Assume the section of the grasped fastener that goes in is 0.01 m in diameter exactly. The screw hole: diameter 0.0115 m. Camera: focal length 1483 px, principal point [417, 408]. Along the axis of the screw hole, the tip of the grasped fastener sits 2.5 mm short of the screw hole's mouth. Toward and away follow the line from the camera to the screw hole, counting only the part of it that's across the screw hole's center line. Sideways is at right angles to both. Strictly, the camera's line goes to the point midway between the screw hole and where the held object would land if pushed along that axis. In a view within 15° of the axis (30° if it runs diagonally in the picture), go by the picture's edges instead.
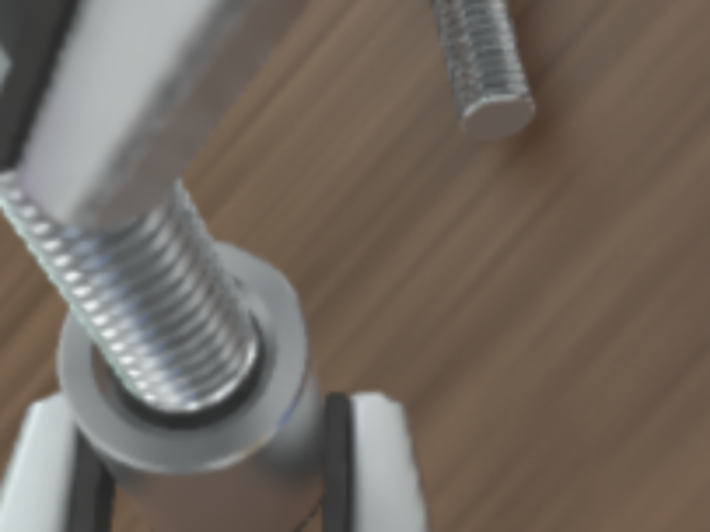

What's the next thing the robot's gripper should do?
Swing the grasped fastener's back end 6° right and 14° towards the camera, pivoting on its tip. Move the grasped fastener 2 mm away from the camera. Then guide it straight in.
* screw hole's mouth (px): [184, 350]
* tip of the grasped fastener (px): [191, 353]
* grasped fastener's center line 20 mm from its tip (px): [82, 175]
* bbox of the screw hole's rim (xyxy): [103, 277, 264, 425]
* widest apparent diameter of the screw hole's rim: 162 px
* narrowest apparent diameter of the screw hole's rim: 148 px
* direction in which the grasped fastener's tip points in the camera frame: [0.19, 0.49, 0.85]
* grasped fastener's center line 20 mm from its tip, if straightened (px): [141, 227]
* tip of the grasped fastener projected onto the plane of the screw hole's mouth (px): [196, 366]
